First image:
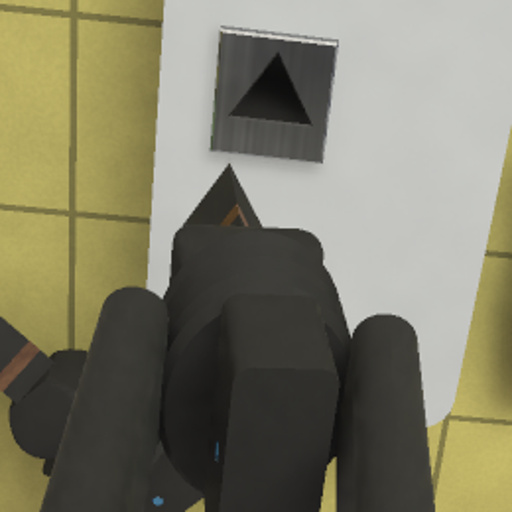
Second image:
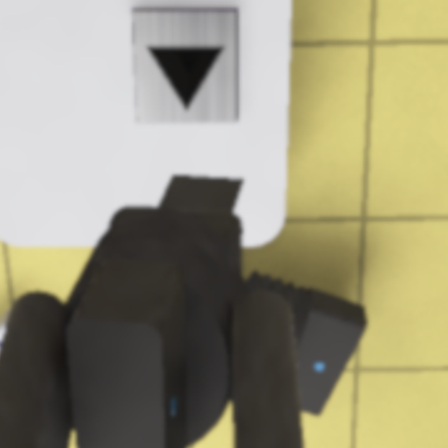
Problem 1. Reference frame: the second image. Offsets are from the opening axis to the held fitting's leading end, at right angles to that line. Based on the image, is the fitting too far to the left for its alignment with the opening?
No

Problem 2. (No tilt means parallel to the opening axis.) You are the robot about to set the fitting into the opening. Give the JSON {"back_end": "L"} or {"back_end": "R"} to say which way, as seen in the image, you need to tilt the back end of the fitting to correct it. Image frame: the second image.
{"back_end": "R"}

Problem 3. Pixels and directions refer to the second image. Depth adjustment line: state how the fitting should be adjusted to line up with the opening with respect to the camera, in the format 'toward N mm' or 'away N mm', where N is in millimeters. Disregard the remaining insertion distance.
toward 2.6 mm

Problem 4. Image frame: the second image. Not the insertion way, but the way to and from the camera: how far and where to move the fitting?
2.6 mm closer to the camera

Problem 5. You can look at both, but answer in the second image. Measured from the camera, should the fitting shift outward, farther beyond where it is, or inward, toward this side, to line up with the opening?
Inward
